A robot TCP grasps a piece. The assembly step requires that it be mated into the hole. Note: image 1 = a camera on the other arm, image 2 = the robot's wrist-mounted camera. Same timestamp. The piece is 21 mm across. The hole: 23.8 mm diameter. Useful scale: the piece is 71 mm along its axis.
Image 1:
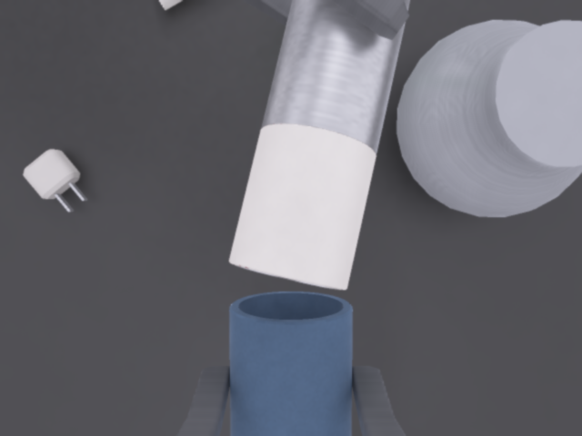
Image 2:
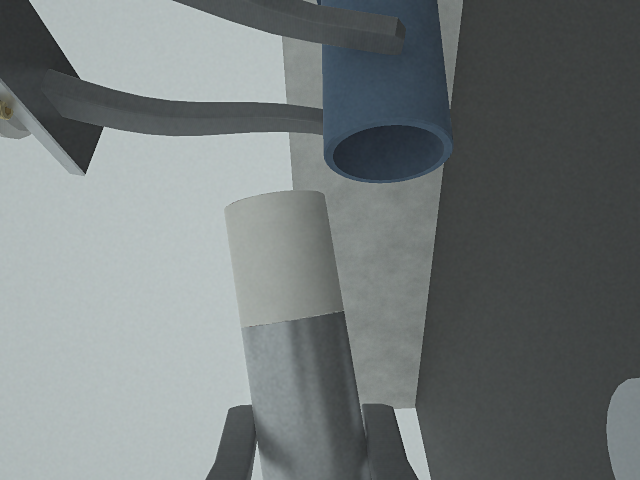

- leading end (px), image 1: (287, 276)
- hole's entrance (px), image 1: (291, 304)
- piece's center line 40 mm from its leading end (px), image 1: (337, 61)
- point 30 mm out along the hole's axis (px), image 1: (291, 172)
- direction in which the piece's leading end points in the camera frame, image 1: [-0.23, 0.97, -0.09]
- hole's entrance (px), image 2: (387, 155)
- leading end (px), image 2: (274, 202)
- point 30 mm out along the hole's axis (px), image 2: (396, 290)
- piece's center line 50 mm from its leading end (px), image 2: (313, 450)
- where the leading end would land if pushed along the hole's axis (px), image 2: (275, 154)
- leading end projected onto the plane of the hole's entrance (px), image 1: (287, 339)
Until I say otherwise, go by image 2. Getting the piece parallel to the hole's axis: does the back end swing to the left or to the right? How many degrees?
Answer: left, 8°
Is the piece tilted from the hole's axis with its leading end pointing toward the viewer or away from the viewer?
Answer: toward
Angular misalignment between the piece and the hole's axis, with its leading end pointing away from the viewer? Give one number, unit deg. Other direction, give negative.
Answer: -14
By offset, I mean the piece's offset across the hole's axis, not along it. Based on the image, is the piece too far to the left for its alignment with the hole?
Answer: Yes
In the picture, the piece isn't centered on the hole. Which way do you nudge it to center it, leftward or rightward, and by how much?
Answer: Rightward, 24 mm
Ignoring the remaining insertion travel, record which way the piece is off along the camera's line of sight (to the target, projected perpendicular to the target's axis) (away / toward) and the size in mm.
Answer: Toward, 2 mm
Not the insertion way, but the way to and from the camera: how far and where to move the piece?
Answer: 2 mm farther from the camera
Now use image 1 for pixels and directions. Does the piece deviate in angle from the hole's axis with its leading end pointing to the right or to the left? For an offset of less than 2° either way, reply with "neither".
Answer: left
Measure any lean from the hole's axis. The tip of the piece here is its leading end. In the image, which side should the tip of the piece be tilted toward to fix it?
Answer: Right
